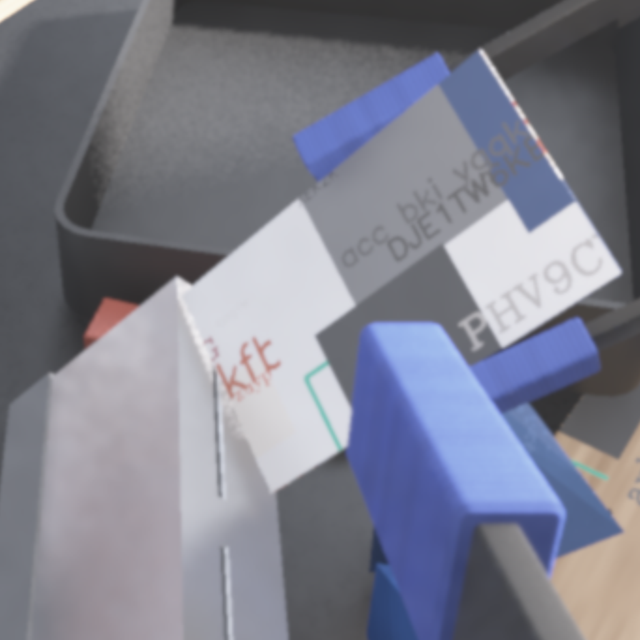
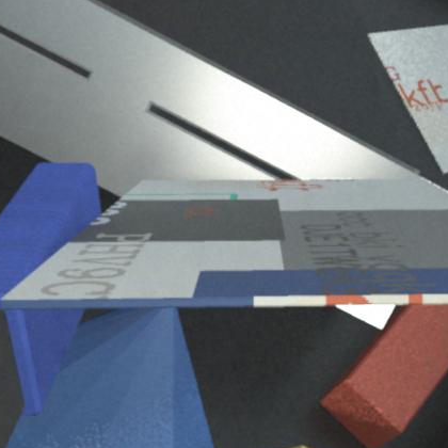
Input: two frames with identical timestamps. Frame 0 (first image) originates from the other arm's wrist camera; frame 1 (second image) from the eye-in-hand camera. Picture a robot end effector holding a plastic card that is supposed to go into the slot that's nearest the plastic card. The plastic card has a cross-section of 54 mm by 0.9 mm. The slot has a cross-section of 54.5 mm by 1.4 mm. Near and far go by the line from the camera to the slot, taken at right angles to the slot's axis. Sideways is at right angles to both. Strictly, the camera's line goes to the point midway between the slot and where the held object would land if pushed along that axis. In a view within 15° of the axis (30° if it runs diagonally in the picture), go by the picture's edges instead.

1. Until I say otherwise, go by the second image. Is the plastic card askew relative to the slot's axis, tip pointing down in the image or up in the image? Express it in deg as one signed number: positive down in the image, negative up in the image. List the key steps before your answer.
Tip at [284, 181]
50 mm back along its center line: [297, 227]
If it were straight, that would be at [283, 219]
The difference has a component of 8.4 px down in the image
At about 7.57 px/mm, that's 8.4 / 7.57 = 1.1 mm
Its tail end leans asin(1.1 / 50) = 1° that way, so its tip points up in the image
=> -1
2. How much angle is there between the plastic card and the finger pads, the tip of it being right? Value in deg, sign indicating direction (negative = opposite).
-3
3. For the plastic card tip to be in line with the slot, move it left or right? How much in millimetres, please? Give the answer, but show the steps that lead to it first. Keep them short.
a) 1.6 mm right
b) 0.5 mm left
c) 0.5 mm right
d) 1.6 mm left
Tip at [284, 181], slot at [275, 172]
Gap along the axis ≈ 2.2 mm
Pushed straight in, it lands at [284, 180]
Its miss has a component of 8.2 px right
Scale that way ≈ 5.13 px/mm
Offset = 8.2 / 5.13 = 1.6 mm
=> d
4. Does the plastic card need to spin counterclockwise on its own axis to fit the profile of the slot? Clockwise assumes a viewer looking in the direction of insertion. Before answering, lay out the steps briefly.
Across its tip, its midline runs from [150, 182] to [415, 181]
Matched to the slot, that would run from [163, 119] to [399, 241]
So it's rolled about 28° counterclockwise
=> No
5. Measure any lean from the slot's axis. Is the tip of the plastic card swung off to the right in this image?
No.
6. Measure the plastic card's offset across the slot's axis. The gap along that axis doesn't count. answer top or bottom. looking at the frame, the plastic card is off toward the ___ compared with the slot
bottom
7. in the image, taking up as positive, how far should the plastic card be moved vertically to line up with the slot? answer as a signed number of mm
+1.5 mm
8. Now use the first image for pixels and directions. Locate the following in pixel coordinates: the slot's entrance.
[217, 401]
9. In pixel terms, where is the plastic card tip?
[225, 390]
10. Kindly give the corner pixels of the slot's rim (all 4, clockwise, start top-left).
[211, 319], [215, 321], [223, 493], [219, 491]
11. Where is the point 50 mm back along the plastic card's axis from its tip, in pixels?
[396, 266]
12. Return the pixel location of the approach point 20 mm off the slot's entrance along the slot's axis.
[280, 357]
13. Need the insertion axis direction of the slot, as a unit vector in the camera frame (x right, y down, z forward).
[-0.65, 0.47, 0.60]
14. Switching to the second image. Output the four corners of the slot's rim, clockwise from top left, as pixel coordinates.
[155, 106], [395, 231], [392, 237], [152, 112]
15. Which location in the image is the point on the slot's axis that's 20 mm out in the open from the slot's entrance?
[274, 183]
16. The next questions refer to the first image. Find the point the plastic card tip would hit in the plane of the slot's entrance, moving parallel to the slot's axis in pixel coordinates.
[219, 395]
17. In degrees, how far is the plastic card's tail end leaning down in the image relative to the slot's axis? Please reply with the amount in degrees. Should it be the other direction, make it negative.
-1
